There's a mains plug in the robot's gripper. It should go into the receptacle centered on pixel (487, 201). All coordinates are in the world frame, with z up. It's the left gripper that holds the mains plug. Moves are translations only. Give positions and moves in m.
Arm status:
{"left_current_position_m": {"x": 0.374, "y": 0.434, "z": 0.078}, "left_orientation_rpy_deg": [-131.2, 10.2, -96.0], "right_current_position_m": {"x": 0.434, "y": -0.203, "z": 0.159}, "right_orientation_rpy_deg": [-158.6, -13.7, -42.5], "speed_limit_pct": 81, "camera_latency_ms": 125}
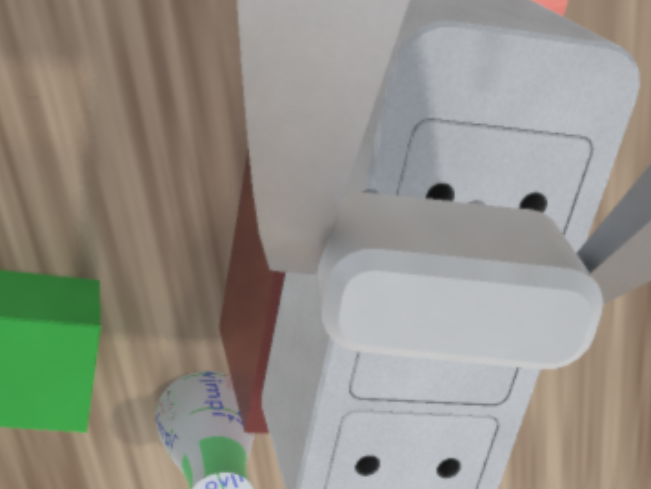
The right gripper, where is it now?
{"x": 0.434, "y": -0.203, "z": 0.159}
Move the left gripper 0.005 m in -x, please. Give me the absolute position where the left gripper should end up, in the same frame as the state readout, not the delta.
{"x": 0.369, "y": 0.434, "z": 0.078}
